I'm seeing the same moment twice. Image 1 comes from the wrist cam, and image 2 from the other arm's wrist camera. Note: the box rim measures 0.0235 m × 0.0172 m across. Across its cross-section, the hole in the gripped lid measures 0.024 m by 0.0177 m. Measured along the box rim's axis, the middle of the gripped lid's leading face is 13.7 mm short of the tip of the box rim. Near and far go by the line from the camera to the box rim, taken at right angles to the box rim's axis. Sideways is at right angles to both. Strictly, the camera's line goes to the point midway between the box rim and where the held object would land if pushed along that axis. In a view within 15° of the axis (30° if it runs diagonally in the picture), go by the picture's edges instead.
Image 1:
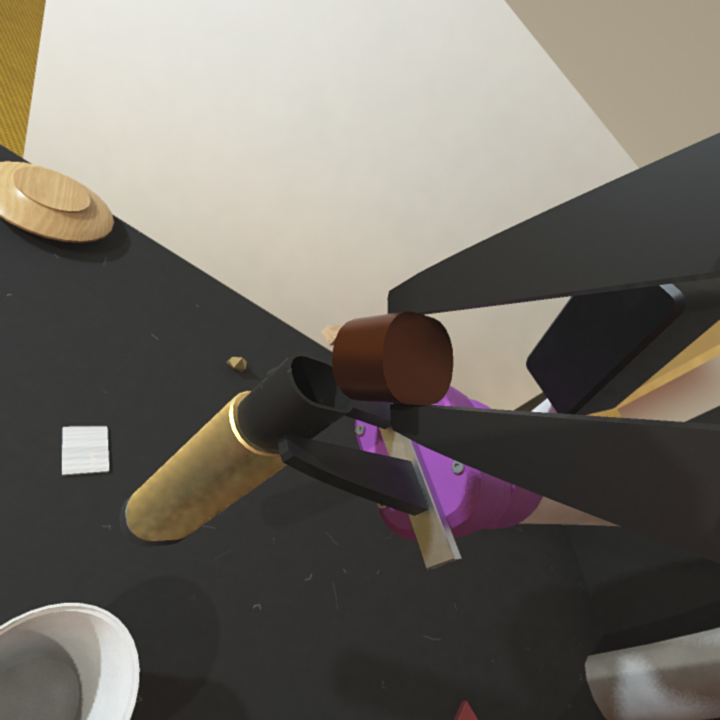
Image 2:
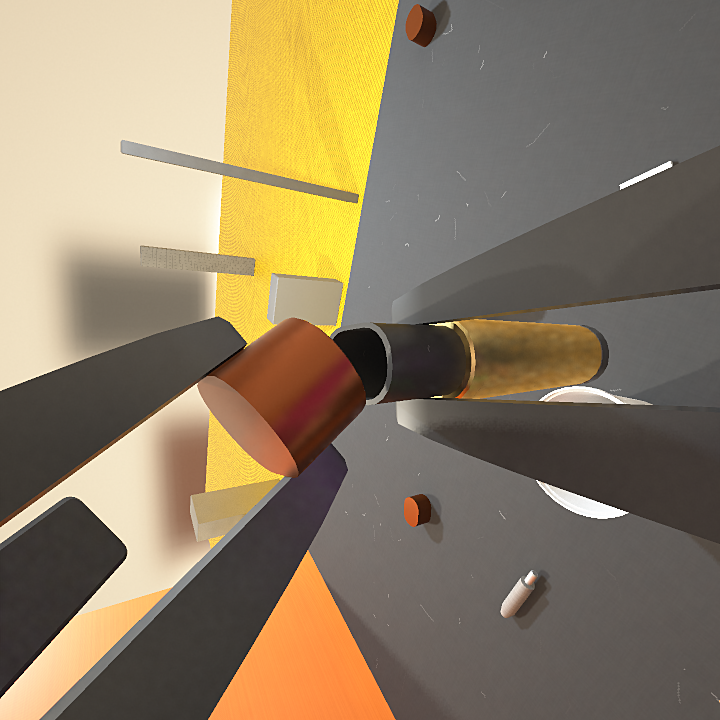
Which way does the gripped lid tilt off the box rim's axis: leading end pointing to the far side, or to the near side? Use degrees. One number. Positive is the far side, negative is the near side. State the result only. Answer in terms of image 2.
-2
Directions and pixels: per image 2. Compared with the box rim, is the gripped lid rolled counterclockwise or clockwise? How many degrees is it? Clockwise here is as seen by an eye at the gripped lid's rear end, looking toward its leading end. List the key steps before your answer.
Across its leading end, its midline runs from (277, 324) to (345, 413)
Matched to the box rim, that would run from (281, 322) to (340, 413)
So it's rolled about 9° counterclockwise
=> counterclockwise, 9°
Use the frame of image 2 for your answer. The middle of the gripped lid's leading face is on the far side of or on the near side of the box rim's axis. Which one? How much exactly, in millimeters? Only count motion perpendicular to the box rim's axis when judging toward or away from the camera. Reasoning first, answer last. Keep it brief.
Image 2: leading end at (312, 370), box rim at (354, 364)
Image 1: leading end at (370, 361), box rim at (322, 382)
Let g be the gap along the axis, d the offset away from image 2's camera, and s the offset downward in image 2
s ≈ 0.8 mm
In image 2 it looks 7.8 mm out along the axis: 0.79 g + 0.61 d = 7.8
In image 1 it looks 13.2 mm out along the axis: 0.83 g - 0.43 d - 0.35 s = 13.2
Solving: g = 13.7 mm, d = -4.9 mm
=> near side, 4.9 mm
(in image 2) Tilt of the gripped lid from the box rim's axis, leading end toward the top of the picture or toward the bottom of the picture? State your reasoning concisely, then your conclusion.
Leading end at (312, 370)
10 mm back along its center line: (272, 405)
If it were straight, that would be at (261, 372)
The difference has a component of 32.9 px toward the bottom of the picture
At about 5.88 px/mm, that's 32.9 / 5.88 = 5.6 mm
Its rear end leans asin(5.6 / 10) = 34° that way, so its leading end points toward the top of the picture
=> up
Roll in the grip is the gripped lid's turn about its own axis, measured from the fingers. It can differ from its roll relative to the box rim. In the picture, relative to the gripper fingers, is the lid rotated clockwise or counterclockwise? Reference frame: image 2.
It's rotated clockwise.
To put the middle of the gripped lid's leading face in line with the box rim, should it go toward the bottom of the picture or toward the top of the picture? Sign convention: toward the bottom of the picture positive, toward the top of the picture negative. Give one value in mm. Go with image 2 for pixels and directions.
-0.8
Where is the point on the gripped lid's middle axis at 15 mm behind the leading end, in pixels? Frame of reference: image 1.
(417, 359)
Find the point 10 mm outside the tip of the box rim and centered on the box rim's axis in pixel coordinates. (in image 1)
(347, 361)
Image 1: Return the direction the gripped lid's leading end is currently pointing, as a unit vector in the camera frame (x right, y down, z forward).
[-0.70, 0.01, 0.71]
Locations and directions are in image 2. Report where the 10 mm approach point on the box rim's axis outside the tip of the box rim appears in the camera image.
(315, 366)
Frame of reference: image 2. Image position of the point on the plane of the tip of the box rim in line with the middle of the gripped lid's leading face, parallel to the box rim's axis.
(369, 367)
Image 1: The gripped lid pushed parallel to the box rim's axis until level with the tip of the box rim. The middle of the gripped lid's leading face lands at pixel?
(336, 388)
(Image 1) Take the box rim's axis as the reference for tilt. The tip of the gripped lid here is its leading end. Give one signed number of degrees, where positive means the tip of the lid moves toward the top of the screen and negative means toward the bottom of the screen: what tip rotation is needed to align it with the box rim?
-25
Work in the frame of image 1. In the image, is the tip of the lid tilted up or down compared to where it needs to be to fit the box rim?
up
